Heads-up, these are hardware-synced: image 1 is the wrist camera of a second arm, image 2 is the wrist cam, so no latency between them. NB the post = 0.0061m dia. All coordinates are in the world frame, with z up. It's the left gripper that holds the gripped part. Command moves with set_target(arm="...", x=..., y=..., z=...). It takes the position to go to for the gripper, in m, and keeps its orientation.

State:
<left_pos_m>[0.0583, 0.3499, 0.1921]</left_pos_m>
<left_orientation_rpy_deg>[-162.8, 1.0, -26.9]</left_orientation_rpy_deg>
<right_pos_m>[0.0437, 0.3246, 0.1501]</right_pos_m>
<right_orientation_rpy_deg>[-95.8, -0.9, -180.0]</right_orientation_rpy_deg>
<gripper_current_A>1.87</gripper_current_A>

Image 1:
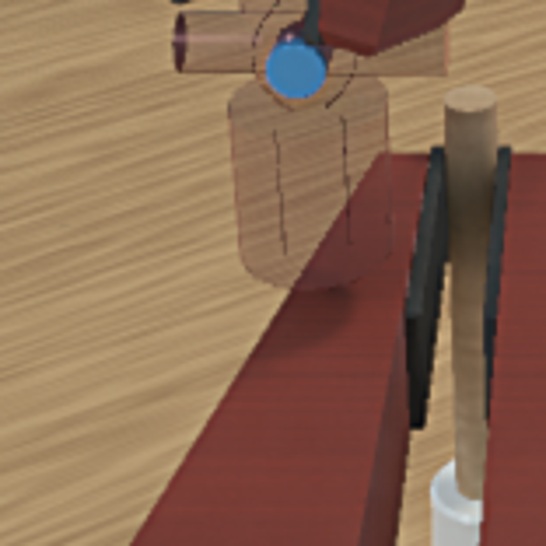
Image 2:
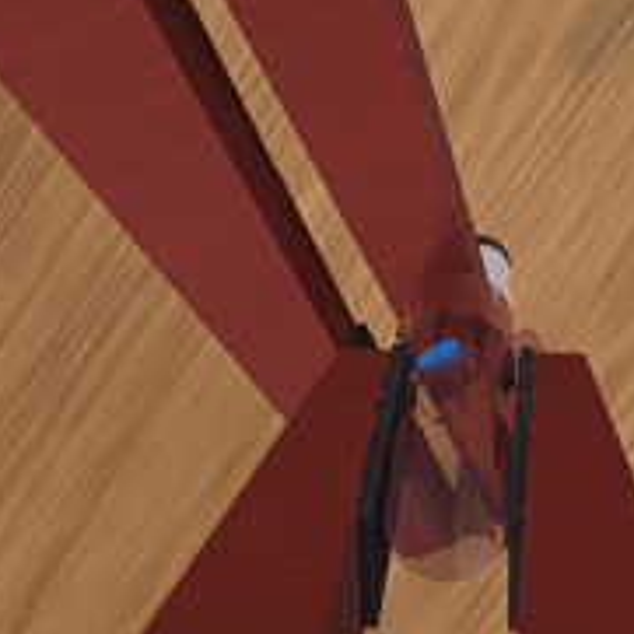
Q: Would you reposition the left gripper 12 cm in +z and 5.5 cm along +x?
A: set_target(arm="left", x=0.1133, y=0.3499, z=0.3121)
